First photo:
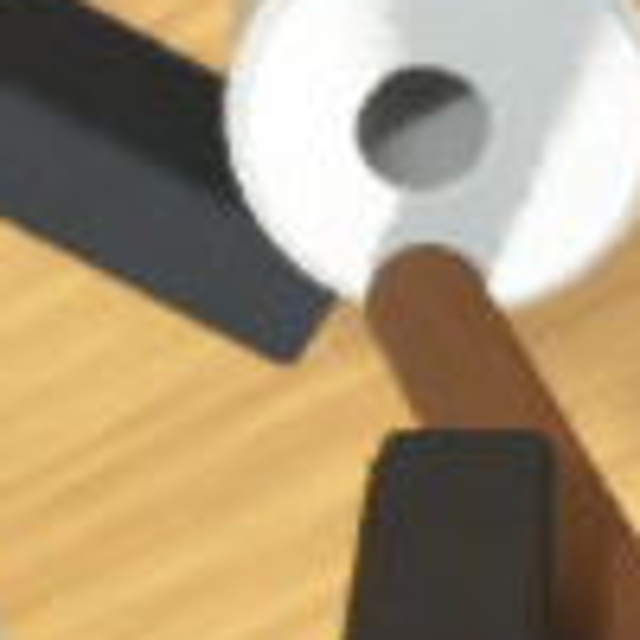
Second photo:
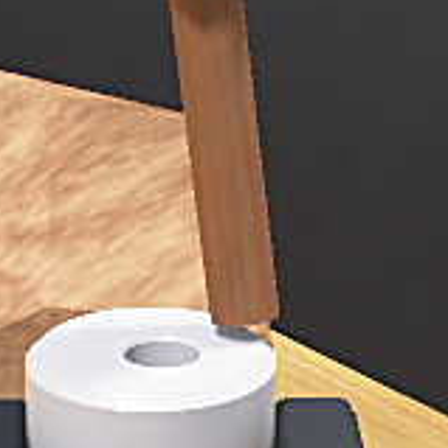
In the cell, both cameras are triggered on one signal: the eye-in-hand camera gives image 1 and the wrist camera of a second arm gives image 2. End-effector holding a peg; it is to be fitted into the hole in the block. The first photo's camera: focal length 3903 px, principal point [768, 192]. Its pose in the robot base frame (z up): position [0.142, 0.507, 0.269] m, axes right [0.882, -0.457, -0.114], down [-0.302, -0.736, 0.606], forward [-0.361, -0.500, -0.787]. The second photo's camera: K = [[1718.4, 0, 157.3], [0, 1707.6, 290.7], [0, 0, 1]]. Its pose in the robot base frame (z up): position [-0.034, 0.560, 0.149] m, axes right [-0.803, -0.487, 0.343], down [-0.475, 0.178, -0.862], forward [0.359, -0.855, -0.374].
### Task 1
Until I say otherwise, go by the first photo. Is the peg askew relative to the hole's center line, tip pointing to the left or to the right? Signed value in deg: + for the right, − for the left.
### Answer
-9

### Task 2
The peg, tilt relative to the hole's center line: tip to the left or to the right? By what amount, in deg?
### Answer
Left, 9°

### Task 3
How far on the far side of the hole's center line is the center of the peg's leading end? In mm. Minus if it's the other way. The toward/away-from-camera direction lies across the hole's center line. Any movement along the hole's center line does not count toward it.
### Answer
+11.0

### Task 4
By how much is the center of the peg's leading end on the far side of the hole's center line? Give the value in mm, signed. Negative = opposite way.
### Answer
+11.0

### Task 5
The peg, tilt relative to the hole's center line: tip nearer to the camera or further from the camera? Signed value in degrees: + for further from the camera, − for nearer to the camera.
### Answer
+3

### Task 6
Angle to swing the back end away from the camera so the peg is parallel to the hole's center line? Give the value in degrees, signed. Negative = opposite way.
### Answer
+3
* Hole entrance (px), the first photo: [422, 131]
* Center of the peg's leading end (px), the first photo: [424, 301]
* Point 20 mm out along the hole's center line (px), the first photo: [434, 252]
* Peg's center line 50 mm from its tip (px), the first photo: [599, 616]
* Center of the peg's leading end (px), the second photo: [244, 317]
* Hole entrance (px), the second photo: [162, 351]
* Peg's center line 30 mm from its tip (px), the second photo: [213, 61]
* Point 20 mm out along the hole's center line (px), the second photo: [162, 183]
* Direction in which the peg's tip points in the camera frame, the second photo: [0.13, 0.96, 0.25]
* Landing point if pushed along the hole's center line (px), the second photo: [244, 333]
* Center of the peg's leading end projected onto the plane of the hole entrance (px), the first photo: [423, 288]

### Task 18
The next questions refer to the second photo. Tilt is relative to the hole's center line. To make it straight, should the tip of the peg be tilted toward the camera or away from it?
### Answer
The tip should be tilted 6° away from the camera.

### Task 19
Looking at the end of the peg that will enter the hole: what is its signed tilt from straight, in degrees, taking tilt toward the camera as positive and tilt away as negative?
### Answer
6°
